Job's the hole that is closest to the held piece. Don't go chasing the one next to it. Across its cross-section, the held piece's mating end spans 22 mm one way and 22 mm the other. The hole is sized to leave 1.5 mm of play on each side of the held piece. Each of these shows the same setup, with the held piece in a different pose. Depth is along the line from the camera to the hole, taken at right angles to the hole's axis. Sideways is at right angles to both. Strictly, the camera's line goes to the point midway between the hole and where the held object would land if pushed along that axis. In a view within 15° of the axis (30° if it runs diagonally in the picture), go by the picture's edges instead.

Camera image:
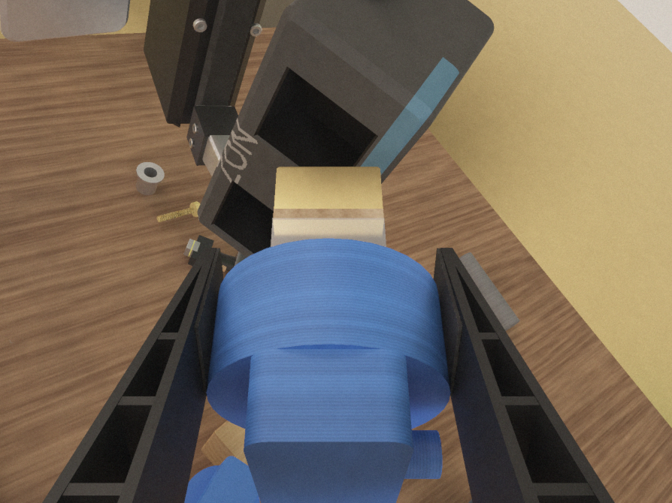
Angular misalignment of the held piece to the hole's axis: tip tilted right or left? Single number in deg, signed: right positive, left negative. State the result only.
-27
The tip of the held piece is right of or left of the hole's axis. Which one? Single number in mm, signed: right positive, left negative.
12.4
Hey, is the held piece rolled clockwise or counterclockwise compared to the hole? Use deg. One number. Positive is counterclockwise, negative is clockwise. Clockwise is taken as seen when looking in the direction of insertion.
24
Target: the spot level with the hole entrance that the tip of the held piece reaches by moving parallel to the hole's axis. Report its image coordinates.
[358, 159]
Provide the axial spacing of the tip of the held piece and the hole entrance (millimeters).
16.0 mm

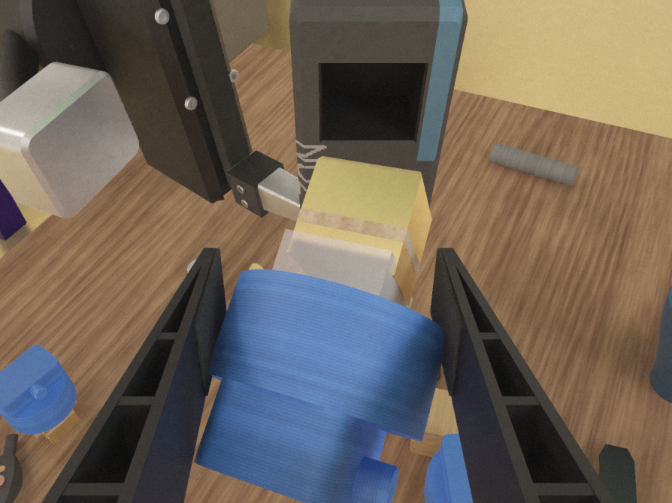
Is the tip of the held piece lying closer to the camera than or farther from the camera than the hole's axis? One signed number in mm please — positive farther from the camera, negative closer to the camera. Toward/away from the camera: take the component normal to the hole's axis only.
-6.0
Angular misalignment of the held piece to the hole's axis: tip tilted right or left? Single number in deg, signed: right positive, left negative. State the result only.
19
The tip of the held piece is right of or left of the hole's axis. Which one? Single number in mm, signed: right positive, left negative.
0.8
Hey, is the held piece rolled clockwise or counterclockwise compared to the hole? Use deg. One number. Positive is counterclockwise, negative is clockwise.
12
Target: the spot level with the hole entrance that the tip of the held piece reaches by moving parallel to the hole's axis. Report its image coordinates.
[372, 86]
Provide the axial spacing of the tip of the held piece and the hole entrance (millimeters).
33.0 mm

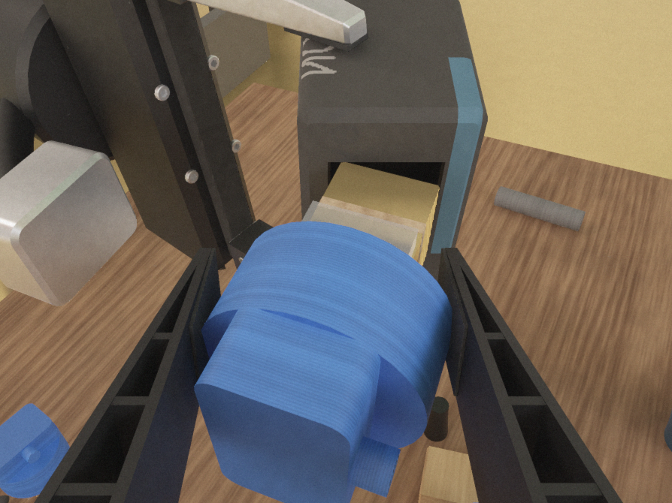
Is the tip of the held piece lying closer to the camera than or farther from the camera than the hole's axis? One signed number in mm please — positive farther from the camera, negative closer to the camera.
-4.3
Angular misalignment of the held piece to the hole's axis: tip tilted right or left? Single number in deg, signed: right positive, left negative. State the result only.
20
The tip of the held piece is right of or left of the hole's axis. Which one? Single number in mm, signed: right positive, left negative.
0.9
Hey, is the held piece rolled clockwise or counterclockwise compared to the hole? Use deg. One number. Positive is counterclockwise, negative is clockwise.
0
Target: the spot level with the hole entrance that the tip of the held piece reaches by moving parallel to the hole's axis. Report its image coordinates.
[385, 189]
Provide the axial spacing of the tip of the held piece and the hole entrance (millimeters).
5.7 mm

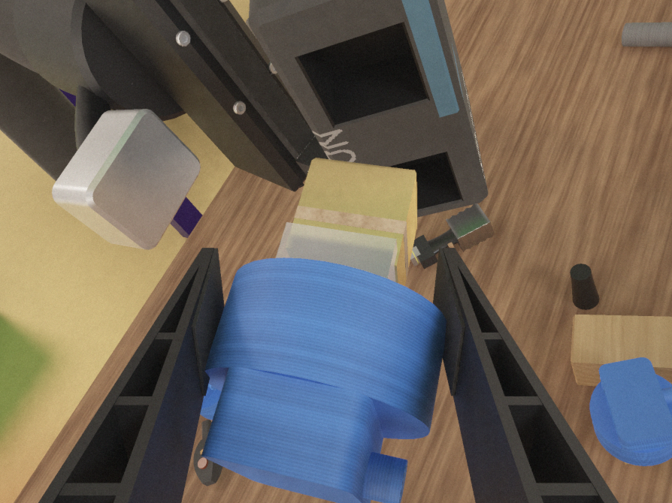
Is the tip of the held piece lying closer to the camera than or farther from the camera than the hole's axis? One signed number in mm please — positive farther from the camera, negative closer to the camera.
2.6
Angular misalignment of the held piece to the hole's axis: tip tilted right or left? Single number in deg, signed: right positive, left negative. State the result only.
16
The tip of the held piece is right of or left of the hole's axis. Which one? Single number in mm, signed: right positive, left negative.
-1.5
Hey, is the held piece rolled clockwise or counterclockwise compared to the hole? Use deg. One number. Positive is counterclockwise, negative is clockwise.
-13
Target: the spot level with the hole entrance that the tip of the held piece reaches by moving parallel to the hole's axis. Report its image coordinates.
[359, 88]
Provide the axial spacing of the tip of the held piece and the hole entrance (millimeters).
31.3 mm

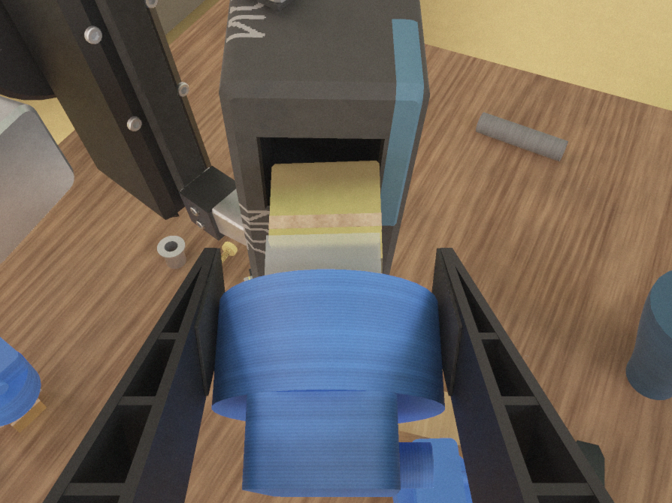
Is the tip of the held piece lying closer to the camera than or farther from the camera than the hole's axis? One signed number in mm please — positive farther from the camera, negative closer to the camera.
0.2
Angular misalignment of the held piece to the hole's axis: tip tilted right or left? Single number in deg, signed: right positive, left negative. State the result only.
0
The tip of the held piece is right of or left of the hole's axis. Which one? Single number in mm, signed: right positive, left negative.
2.0
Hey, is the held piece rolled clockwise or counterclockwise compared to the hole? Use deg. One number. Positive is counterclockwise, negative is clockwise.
5
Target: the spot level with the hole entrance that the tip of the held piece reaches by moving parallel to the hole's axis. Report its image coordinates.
[328, 177]
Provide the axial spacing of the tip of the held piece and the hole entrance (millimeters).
2.7 mm

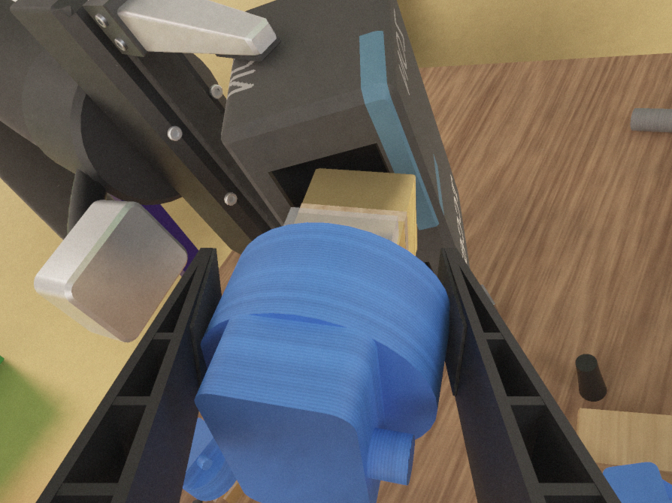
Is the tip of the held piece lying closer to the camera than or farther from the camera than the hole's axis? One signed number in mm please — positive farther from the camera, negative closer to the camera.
-2.5
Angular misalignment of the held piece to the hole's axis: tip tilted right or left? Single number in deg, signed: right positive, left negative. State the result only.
13
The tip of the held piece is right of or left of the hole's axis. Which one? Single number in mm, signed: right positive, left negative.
6.6
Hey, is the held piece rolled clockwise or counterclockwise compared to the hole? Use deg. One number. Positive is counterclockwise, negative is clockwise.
-13
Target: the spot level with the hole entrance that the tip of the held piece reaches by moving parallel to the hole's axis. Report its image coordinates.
[368, 186]
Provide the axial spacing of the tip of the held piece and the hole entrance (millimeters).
6.1 mm

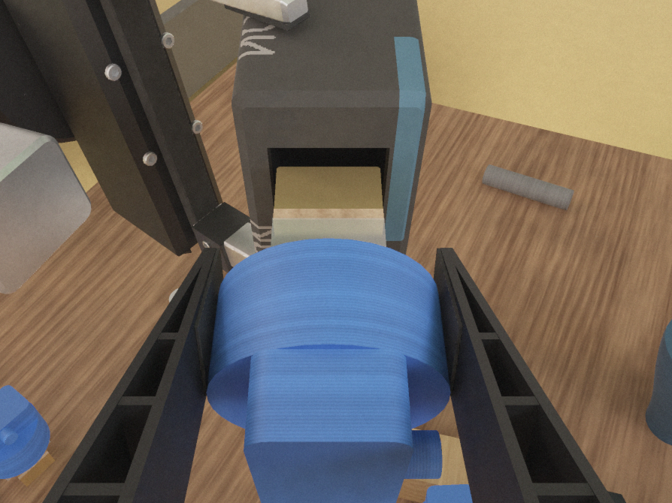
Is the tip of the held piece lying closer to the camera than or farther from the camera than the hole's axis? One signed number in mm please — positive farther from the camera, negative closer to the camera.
0.0
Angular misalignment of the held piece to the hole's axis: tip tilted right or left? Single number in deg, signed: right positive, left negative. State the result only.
0
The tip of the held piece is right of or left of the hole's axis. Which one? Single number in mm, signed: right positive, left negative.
0.0
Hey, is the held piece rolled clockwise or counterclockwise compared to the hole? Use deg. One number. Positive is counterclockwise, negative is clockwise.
0
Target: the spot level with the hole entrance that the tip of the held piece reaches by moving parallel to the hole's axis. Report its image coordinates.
[328, 189]
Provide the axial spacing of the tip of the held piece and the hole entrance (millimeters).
2.9 mm

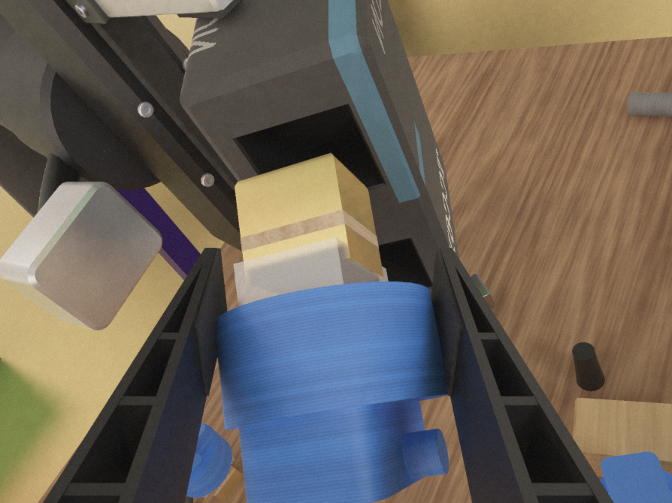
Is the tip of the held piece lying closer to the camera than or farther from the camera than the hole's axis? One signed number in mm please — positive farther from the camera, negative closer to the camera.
0.1
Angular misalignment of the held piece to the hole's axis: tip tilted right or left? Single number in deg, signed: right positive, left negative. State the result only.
-9
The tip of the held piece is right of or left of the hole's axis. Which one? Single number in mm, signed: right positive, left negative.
-1.9
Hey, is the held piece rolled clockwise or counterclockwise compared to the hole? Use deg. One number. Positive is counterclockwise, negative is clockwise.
2
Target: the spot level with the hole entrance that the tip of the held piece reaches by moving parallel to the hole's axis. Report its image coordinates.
[304, 163]
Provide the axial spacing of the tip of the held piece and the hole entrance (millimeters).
6.0 mm
